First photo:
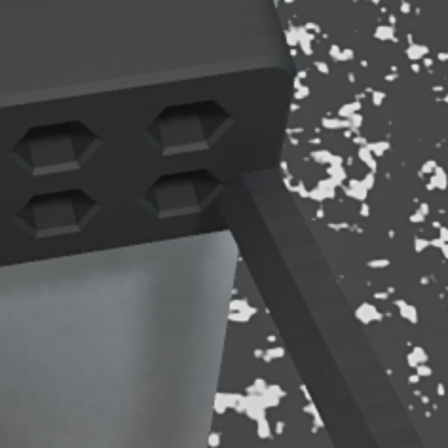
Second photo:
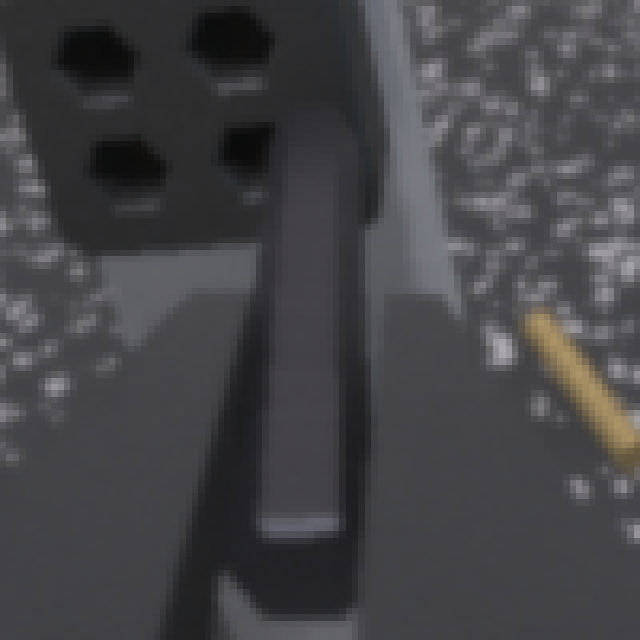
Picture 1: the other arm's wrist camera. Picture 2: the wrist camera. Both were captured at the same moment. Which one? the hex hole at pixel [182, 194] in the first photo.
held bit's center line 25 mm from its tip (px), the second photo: (311, 250)
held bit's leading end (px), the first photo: (249, 190)
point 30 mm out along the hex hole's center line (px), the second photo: (208, 336)
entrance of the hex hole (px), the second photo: (259, 161)
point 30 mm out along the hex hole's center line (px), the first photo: (247, 441)
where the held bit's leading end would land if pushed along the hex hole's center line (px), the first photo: (243, 169)
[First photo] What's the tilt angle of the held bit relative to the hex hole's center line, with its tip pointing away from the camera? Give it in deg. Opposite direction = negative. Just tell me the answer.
5
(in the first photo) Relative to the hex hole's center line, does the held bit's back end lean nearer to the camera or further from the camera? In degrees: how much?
5° nearer
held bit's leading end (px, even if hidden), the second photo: (314, 140)
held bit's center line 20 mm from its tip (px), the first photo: (322, 335)
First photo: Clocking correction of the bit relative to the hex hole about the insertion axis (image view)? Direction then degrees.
CCW 10 deg
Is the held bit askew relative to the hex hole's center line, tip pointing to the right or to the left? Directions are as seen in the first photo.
left
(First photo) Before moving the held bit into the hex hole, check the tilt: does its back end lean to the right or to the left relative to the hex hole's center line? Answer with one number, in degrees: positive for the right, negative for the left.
8
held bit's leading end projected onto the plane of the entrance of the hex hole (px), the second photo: (317, 126)
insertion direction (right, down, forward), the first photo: [-0.18, -0.80, 0.58]
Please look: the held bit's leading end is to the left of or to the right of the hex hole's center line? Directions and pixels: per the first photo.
right
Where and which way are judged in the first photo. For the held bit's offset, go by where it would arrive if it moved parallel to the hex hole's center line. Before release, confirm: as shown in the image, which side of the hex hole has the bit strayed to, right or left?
Right
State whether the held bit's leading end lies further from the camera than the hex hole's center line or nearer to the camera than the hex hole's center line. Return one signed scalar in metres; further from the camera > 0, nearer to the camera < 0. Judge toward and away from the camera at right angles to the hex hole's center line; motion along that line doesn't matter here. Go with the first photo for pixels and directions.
-0.0017
